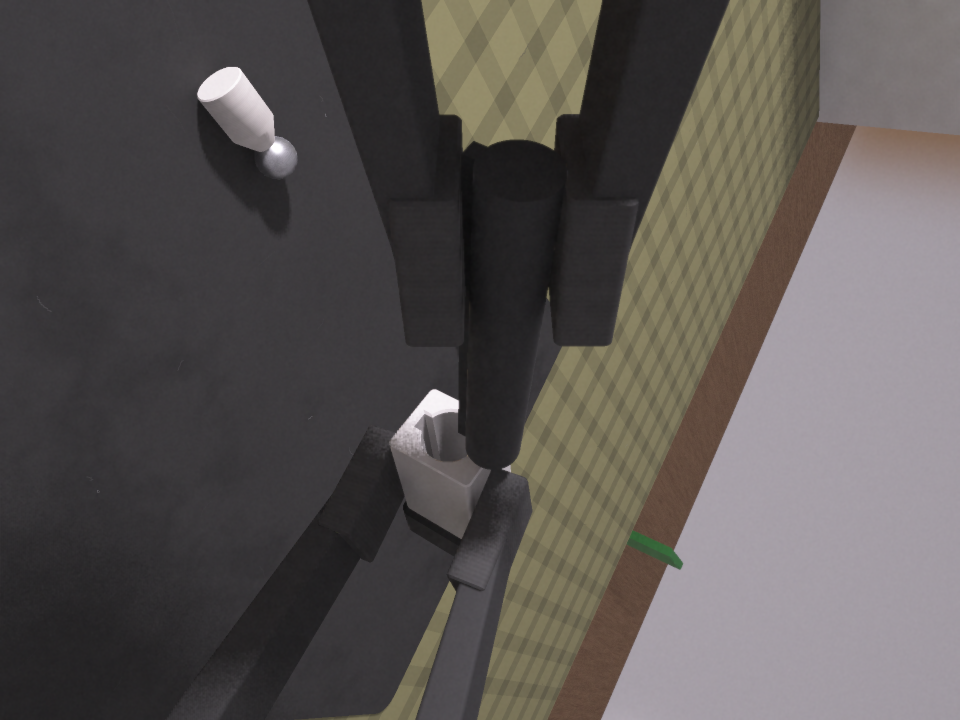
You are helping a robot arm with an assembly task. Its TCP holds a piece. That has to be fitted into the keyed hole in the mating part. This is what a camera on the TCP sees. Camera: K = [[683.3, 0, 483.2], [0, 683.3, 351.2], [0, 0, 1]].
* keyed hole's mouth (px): (449, 434)
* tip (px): (492, 444)
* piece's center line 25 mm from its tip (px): (498, 386)
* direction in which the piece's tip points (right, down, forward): [-0.04, 0.58, 0.82]
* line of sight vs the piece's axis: 28°
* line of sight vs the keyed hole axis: 32°
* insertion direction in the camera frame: [0.05, 0.63, 0.78]
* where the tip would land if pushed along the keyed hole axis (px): (493, 451)
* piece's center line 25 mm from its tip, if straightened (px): (488, 380)
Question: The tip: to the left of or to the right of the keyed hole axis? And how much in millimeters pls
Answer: 10 mm right
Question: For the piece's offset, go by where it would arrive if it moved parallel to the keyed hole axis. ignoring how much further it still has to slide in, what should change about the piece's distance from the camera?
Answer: make it farther
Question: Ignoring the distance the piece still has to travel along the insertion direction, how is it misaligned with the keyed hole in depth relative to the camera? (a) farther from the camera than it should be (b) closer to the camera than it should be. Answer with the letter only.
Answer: b
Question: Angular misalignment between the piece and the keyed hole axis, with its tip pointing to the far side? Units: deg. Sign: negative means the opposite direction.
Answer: 4
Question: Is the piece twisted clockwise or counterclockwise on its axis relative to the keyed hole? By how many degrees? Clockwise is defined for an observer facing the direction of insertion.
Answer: 1° counterclockwise
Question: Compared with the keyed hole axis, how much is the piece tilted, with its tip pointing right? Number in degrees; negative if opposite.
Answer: -4
